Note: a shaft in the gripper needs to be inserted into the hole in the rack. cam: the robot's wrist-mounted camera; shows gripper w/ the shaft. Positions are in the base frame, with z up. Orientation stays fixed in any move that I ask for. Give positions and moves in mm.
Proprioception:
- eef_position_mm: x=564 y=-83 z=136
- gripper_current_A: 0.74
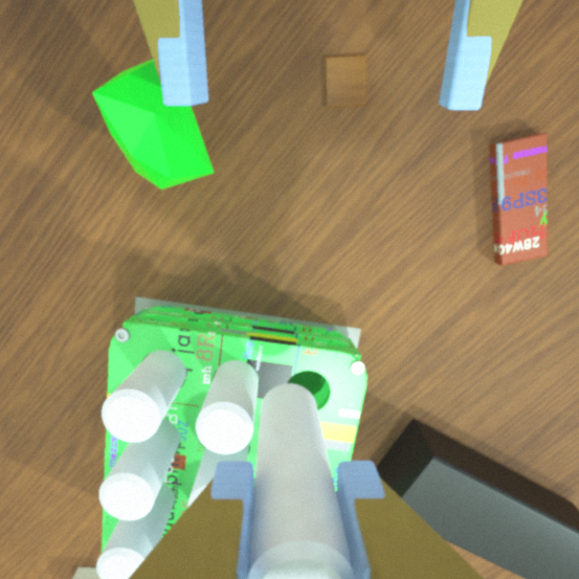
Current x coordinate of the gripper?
564

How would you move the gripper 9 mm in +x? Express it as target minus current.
x=9 y=0 z=0
